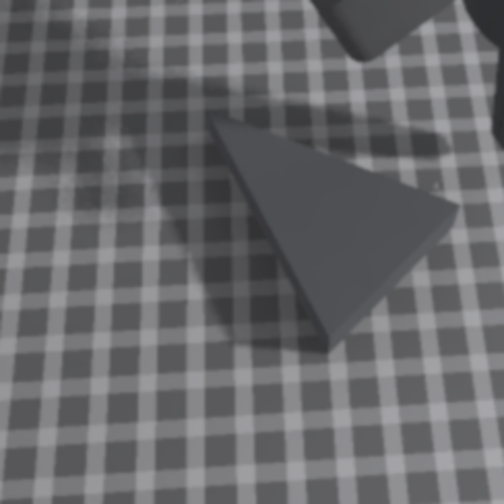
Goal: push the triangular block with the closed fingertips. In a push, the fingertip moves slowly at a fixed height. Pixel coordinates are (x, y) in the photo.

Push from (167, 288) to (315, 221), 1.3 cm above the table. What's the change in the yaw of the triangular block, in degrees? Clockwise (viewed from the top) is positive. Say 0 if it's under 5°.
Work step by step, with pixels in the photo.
In the photo, it goes mostly right.
The center of mass is at (328, 223). Projected to the push's height, it's at (329, 218).
The push's line passes through the center of mass.
Pushing right, through the center of mass, slides it with almost no turn.
Answer: 0
